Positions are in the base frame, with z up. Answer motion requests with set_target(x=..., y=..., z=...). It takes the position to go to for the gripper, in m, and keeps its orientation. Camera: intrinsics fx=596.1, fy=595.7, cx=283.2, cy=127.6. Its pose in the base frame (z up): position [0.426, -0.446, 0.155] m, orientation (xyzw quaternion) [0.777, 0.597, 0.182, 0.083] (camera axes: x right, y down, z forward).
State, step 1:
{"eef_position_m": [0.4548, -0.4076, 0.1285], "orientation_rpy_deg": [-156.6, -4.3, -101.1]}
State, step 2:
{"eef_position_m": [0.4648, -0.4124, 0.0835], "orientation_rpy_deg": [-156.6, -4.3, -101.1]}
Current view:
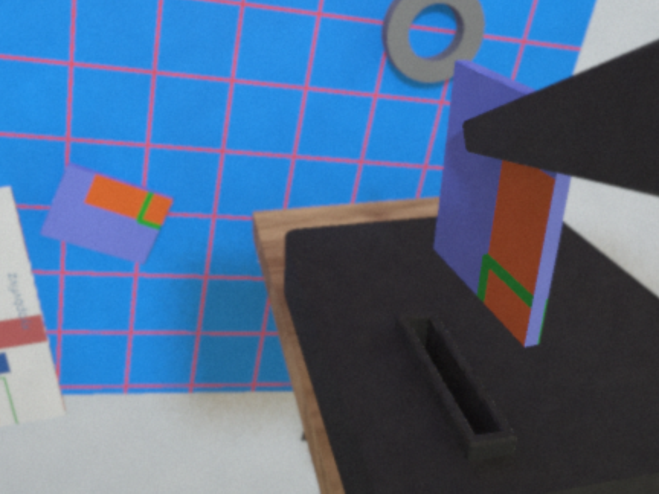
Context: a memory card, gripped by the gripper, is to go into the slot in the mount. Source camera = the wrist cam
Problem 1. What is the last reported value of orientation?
[-156.6, -4.3, -101.1]

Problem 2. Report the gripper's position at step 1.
[0.4548, -0.4076, 0.1285]

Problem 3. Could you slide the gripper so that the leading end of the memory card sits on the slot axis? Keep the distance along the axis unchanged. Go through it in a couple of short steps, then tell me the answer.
Now at [0.4648, -0.4124, 0.0835]
Move by [-0.0001, -0.0002, -0.0051]
x: 0.4648 - 0.0001 = 0.4647
y: -0.4124 - 0.0002 = -0.4126
z: 0.0835 - 0.0051 = 0.0784
=> set_target(x=0.4647, y=-0.4126, z=0.0784)
